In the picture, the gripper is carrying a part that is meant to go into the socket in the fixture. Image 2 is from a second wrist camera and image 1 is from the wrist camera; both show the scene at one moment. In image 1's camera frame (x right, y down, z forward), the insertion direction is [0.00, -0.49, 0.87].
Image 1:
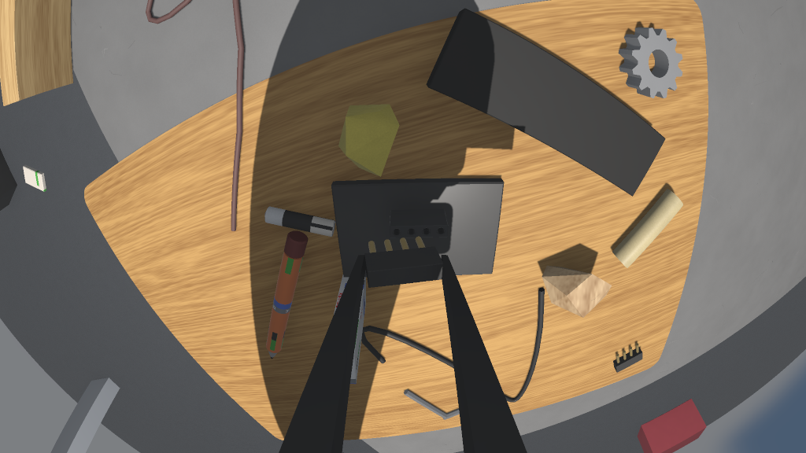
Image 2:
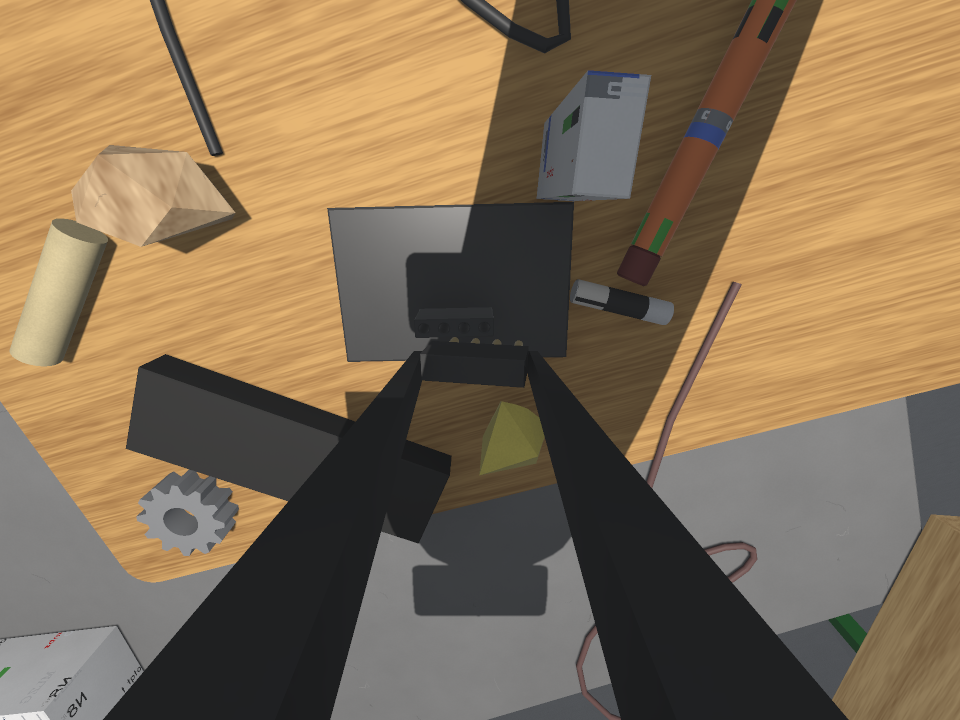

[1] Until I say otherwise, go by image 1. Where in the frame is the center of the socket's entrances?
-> [418, 231]
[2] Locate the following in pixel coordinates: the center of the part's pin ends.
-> [395, 241]
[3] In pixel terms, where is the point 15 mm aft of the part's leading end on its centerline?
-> [400, 257]
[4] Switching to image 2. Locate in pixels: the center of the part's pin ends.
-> [486, 342]
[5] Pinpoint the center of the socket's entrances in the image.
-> [454, 328]
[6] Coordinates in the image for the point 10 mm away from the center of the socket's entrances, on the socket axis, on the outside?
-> [452, 335]
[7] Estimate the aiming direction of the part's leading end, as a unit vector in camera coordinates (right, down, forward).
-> [0.18, -0.35, 0.92]
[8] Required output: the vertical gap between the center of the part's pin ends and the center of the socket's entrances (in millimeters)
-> 12.9
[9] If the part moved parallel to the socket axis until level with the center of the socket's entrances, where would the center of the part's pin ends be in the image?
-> [485, 333]
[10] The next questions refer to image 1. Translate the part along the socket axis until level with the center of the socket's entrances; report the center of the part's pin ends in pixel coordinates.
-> [395, 228]
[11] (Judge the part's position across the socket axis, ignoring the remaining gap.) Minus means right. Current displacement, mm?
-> 12.6 mm
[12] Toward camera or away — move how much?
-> 2.4 mm away from the camera.
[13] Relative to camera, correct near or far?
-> Far
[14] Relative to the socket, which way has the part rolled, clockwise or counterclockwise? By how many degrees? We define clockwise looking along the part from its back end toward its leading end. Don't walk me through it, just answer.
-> 1° clockwise
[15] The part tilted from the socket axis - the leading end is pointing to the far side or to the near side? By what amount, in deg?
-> 0°
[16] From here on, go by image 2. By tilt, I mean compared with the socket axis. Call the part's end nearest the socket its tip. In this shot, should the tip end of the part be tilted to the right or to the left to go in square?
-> It should be tilted to the left.
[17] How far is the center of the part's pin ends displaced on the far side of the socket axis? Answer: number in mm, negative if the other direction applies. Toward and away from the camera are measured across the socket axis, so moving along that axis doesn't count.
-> 1.4
